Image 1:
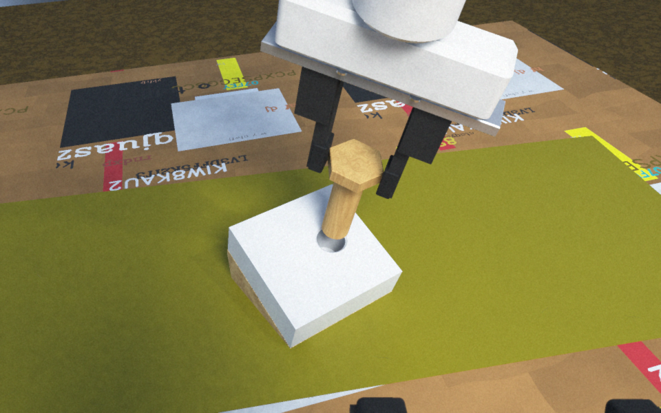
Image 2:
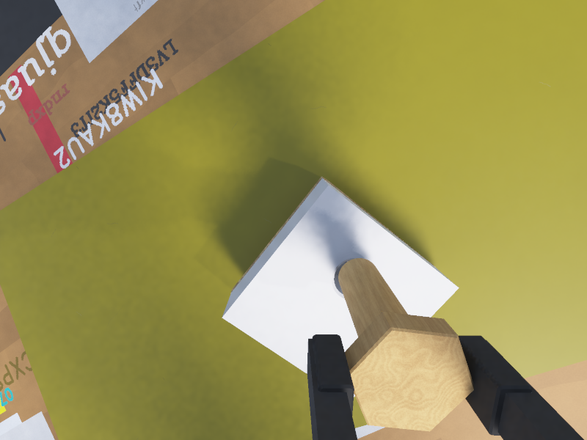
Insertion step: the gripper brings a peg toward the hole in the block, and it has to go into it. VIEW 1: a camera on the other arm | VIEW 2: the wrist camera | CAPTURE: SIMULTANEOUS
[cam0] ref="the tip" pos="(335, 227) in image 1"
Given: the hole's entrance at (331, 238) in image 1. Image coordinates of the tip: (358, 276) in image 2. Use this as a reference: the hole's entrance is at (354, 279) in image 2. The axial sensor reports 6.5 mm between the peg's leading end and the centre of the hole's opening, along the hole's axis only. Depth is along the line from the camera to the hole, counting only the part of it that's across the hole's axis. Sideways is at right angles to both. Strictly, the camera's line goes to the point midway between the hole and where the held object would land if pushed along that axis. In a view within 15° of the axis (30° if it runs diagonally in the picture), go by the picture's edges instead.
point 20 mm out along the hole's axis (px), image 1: (337, 220)
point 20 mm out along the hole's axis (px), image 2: (364, 300)
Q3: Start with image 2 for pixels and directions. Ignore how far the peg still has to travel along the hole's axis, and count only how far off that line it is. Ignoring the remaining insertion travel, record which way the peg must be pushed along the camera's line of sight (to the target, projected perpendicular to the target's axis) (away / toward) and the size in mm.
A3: Away, 3.7 mm
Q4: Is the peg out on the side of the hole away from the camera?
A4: No
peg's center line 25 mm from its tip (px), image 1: (343, 203)
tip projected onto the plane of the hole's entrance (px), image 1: (333, 233)
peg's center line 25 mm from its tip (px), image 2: (372, 305)
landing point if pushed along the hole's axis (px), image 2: (355, 270)
